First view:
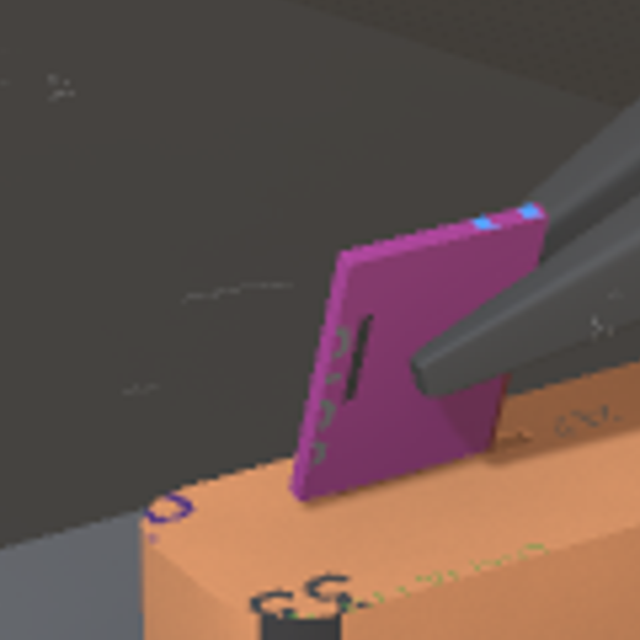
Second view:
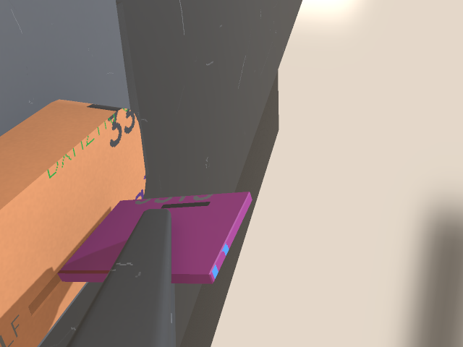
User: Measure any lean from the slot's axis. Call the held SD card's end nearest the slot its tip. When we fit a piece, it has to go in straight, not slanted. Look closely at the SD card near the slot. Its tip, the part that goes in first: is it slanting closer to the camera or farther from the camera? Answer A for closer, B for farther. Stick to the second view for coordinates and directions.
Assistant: B
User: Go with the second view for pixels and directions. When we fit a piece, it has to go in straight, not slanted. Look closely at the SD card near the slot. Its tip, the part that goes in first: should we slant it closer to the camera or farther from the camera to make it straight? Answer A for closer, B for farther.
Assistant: A
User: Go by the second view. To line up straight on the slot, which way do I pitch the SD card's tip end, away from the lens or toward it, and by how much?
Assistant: Toward the lens, 13°
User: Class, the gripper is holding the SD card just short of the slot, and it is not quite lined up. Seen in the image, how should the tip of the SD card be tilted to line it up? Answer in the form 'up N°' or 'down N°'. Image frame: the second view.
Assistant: up 10°
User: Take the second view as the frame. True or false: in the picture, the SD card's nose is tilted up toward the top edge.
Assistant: False
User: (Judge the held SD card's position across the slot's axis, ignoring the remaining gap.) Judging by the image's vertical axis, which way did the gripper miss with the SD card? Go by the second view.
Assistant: Up
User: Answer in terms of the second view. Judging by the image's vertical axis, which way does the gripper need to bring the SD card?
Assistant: Down
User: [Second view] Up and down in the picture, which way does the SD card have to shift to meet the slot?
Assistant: Down
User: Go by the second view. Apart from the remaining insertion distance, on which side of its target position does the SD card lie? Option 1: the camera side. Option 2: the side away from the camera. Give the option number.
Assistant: 2
